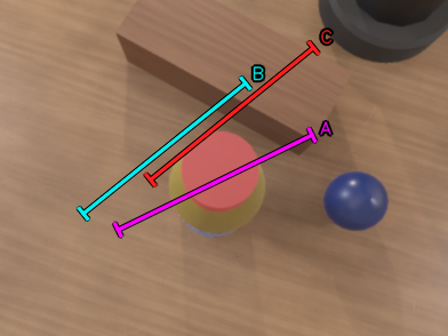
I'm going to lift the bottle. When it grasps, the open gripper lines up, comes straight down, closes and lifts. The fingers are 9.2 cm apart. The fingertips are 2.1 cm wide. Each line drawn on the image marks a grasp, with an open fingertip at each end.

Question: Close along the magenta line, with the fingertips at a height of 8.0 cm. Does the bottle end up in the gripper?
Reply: Yes
